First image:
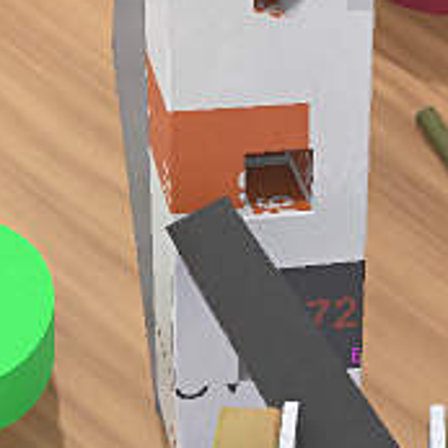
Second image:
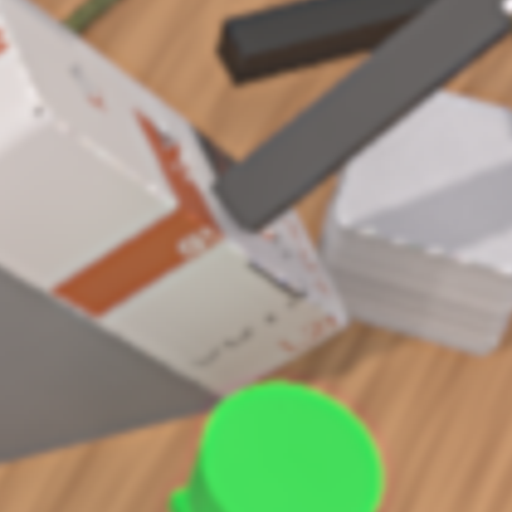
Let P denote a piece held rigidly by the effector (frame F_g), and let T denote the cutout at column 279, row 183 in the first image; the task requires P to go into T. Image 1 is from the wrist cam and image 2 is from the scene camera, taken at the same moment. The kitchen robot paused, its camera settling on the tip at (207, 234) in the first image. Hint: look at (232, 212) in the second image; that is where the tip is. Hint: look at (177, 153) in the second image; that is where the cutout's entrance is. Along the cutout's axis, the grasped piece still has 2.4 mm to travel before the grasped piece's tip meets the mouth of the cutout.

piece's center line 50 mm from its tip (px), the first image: (319, 410)
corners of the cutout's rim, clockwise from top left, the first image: (244, 155), (313, 150), (312, 211), (244, 217)
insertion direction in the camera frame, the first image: [-0.30, -0.42, 0.85]
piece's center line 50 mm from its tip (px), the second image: (473, 18)
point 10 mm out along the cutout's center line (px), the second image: (226, 121)
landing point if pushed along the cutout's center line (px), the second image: (220, 219)
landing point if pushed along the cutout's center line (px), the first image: (205, 227)

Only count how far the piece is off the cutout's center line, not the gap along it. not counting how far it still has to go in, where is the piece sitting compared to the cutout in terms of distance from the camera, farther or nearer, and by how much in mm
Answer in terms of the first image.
farther, 2.5 mm

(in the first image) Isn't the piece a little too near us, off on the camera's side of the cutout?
No

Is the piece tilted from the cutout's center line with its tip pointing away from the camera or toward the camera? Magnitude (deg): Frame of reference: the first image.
toward, 3°

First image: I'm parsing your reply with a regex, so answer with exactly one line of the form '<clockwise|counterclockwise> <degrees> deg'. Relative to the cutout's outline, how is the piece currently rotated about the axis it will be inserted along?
counterclockwise 22 deg

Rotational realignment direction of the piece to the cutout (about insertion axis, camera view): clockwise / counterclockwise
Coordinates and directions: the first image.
clockwise

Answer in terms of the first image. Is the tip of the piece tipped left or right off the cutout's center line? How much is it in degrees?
left, 7°

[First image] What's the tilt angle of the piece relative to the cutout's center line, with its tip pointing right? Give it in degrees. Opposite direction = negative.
-7

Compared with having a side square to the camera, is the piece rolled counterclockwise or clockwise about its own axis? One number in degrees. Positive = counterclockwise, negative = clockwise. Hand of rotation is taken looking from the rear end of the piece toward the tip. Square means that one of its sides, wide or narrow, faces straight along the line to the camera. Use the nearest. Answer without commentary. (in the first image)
-5
